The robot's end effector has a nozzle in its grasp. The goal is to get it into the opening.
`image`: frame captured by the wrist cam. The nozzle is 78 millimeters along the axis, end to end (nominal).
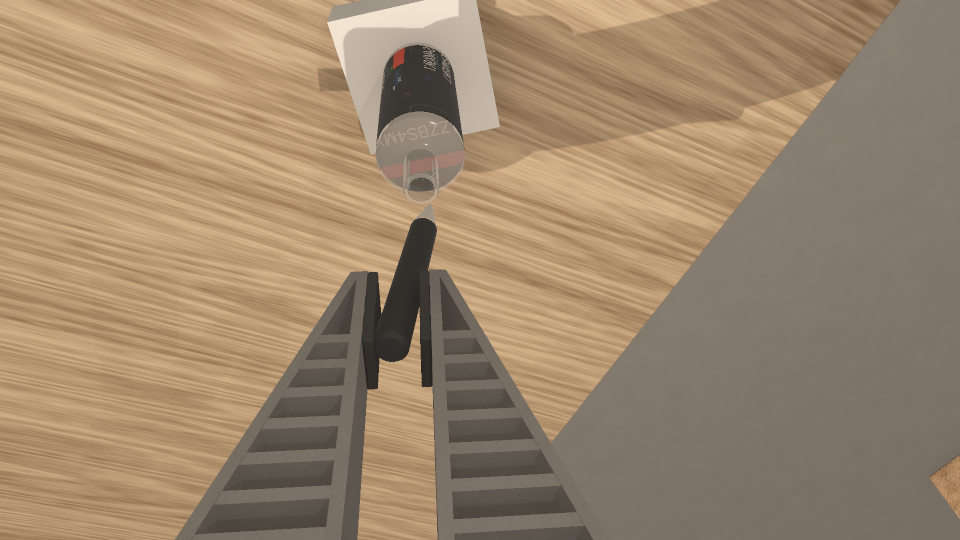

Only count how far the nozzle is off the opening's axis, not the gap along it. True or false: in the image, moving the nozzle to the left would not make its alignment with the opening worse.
True
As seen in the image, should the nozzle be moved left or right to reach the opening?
Left
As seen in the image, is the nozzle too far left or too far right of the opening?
Too far right
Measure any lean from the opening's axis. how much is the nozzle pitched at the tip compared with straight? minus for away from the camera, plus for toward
-9°
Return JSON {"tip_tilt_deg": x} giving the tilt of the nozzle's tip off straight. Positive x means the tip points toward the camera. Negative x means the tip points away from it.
{"tip_tilt_deg": -9}
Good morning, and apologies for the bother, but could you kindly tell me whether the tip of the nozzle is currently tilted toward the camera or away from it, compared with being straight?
Away
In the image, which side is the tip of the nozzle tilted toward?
Right
